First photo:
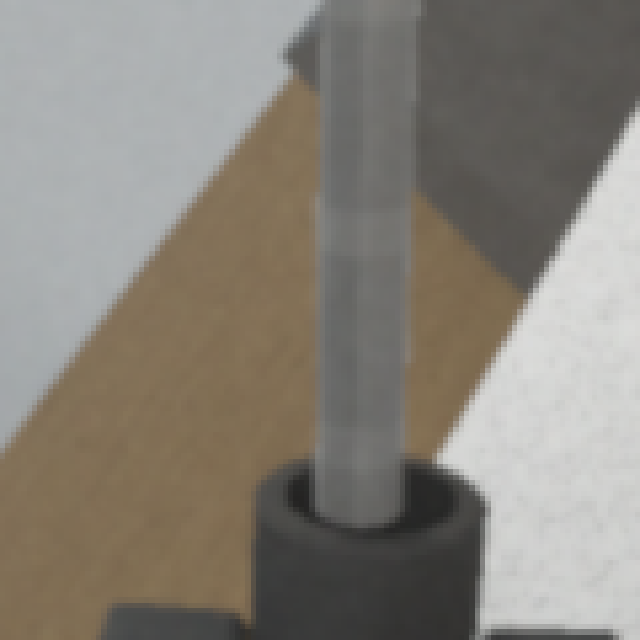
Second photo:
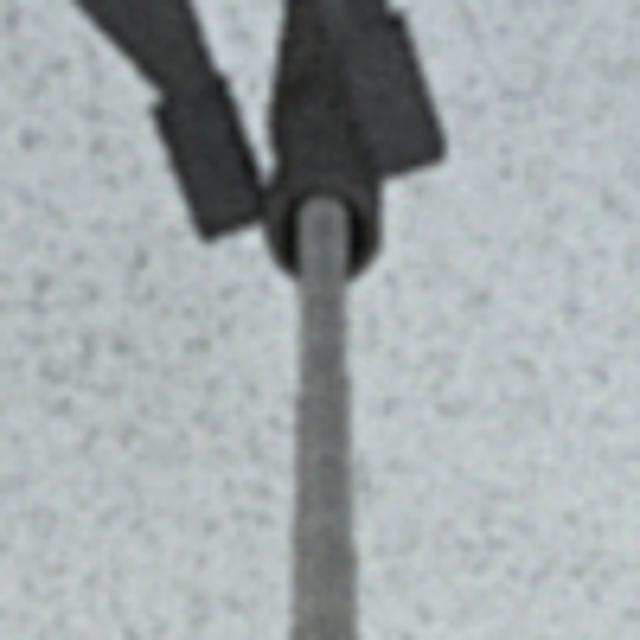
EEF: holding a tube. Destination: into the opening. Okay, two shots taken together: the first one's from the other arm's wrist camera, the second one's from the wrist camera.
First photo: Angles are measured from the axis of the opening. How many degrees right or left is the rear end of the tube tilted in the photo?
2° left.

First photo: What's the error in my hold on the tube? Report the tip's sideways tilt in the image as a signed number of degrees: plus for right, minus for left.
2°

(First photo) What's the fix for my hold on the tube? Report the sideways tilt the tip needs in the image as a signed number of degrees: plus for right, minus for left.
-2°

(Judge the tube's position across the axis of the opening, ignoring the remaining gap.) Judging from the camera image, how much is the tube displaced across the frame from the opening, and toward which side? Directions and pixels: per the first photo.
0.7 mm toward the left

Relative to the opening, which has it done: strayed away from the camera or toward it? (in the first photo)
toward

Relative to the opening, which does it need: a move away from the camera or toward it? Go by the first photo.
away
